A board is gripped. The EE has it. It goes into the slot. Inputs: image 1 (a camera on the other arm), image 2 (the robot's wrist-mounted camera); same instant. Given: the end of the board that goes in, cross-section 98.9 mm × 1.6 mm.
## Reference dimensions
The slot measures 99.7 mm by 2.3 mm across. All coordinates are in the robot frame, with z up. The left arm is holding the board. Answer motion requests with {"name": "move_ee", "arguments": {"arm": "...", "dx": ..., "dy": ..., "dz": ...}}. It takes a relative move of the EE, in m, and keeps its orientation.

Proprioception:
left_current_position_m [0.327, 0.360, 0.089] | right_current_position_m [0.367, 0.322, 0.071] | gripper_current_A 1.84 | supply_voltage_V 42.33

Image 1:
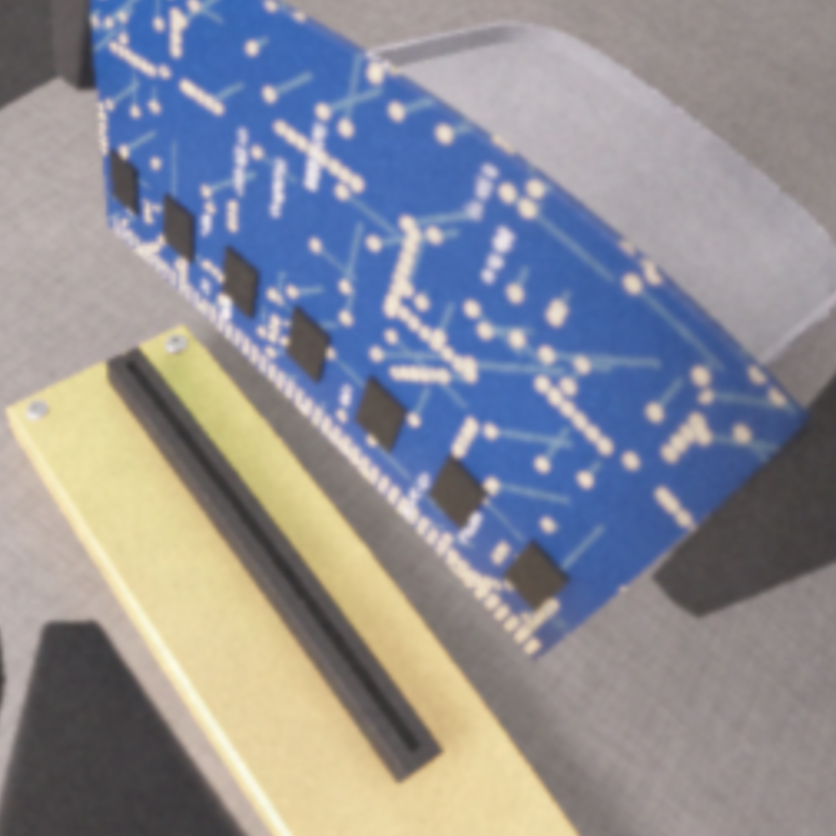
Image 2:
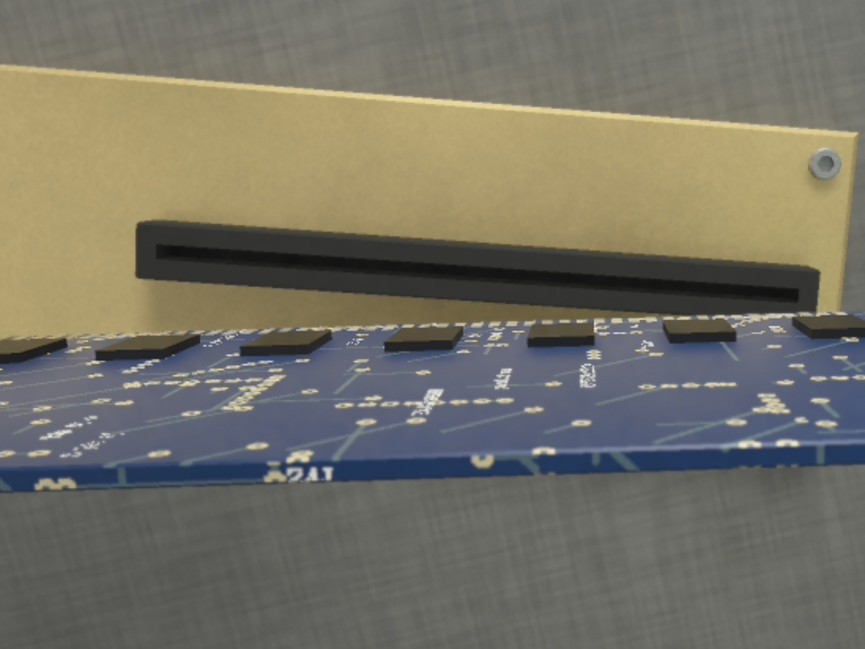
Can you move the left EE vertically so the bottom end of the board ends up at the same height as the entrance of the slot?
{"name": "move_ee", "arguments": {"arm": "left", "dx": 0.000, "dy": 0.000, "dz": -0.041}}

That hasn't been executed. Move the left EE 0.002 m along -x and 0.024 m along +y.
{"name": "move_ee", "arguments": {"arm": "left", "dx": -0.002, "dy": 0.024, "dz": 0.000}}
